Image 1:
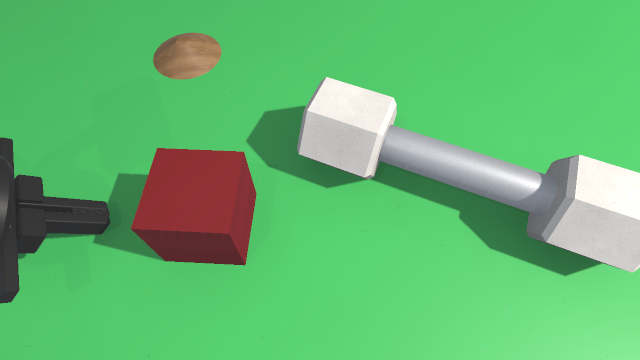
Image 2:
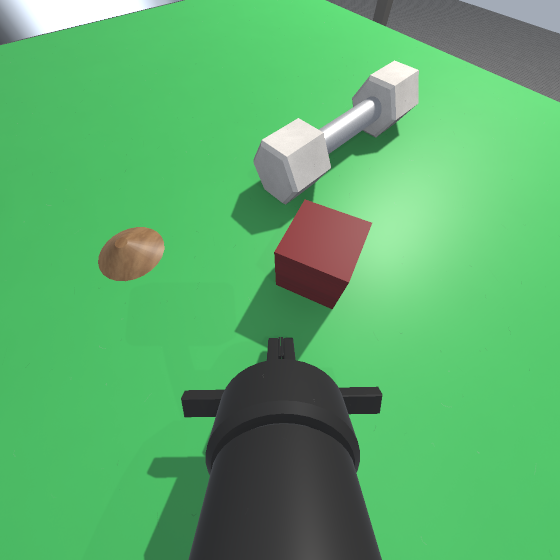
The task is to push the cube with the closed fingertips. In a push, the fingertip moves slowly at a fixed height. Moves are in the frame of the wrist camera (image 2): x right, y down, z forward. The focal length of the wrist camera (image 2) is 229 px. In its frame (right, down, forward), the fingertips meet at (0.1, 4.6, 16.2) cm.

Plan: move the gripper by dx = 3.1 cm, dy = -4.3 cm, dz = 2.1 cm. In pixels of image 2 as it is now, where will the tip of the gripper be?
(319, 283)

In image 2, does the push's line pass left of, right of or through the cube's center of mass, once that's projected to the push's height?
Right of it

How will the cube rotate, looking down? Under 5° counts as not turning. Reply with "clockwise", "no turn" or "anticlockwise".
anticlockwise

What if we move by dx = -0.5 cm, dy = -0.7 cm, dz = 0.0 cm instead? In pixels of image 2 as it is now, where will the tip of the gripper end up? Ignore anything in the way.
(273, 335)

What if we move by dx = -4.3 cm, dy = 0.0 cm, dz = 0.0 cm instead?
(219, 344)
